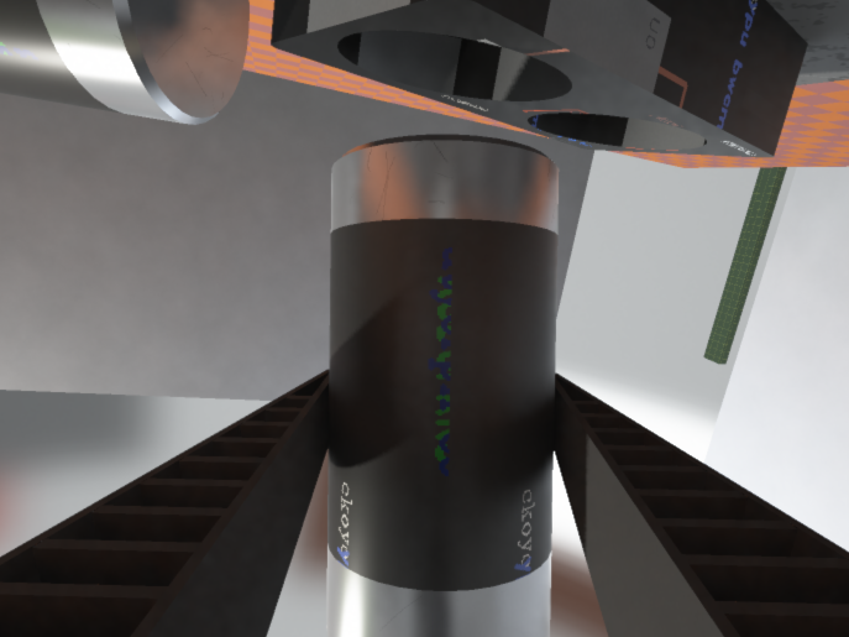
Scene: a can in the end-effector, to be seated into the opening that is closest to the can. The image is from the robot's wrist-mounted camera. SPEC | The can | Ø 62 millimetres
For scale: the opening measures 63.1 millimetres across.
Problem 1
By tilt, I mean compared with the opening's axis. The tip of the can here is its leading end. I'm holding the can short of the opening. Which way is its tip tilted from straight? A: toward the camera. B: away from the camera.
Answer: B
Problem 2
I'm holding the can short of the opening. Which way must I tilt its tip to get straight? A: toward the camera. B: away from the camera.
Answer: A
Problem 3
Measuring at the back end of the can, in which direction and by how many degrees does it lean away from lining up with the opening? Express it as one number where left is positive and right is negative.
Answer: -8°
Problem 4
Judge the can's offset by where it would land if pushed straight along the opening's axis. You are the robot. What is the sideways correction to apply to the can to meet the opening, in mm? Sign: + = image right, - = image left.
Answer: -2 mm
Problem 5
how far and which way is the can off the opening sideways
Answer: 2 mm right
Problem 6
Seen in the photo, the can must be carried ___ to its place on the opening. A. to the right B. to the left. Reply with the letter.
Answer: B
